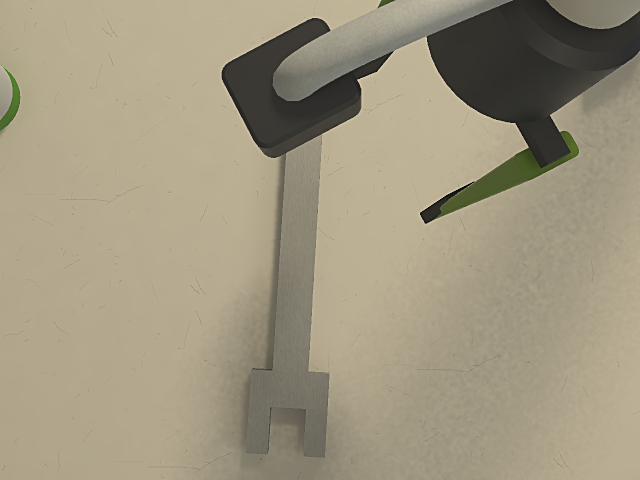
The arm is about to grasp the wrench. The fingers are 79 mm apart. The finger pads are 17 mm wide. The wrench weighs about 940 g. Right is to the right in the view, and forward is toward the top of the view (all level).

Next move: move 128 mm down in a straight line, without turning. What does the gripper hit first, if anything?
Nothing
